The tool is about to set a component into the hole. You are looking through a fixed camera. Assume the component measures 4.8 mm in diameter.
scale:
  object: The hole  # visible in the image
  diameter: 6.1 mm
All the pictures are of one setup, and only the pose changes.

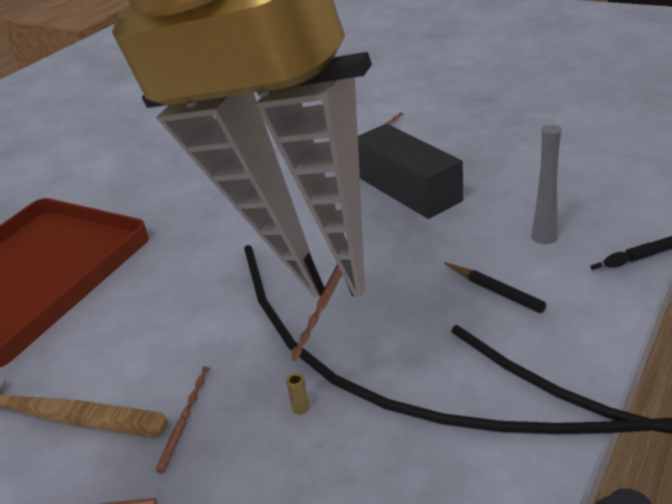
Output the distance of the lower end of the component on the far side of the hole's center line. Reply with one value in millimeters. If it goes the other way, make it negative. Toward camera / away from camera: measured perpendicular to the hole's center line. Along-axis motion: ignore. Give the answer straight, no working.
+3.3
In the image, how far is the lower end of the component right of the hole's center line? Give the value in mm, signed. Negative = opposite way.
+1.4
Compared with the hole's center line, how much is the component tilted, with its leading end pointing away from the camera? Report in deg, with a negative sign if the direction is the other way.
+8
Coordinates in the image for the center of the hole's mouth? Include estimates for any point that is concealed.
[294, 378]
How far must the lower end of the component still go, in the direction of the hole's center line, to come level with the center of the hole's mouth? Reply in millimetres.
11.9 mm

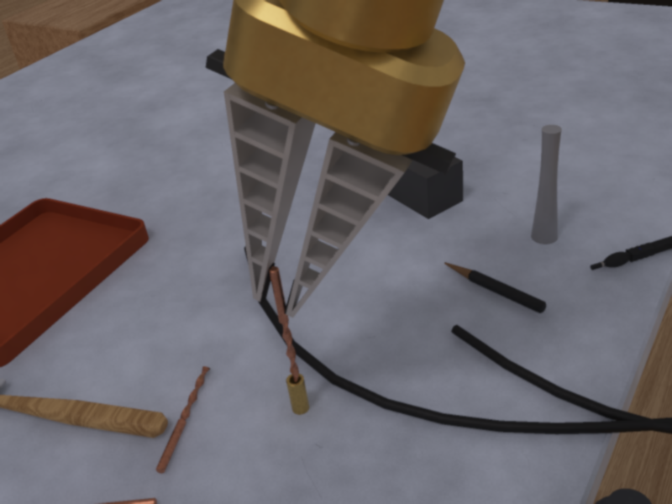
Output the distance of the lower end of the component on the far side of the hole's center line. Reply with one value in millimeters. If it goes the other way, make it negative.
-0.4
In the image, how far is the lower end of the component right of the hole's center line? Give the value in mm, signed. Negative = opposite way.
+0.5
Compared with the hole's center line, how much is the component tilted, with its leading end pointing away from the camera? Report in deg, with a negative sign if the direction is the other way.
0
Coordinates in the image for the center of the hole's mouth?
[294, 378]
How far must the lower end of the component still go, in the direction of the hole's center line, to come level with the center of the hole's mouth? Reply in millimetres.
0.5 mm

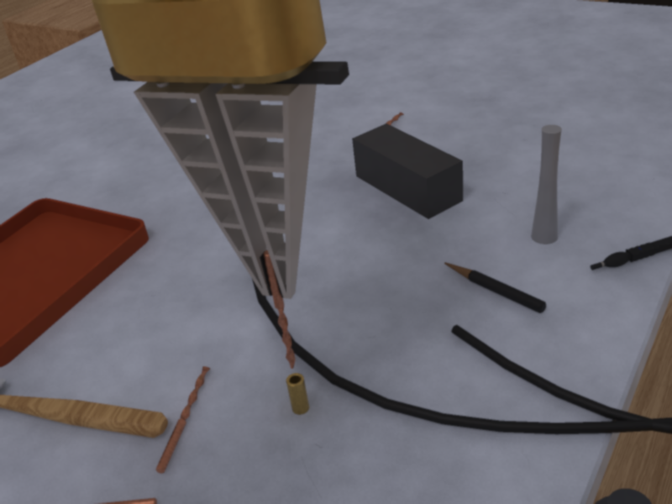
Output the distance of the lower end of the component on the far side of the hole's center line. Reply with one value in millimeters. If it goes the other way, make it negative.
0.0
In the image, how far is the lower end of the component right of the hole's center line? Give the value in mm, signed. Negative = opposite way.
0.0
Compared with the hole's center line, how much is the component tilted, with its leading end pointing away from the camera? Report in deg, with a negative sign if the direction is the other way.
0
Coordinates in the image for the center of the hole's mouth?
[294, 378]
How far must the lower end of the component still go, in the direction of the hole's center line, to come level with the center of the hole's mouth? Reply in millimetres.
9.8 mm
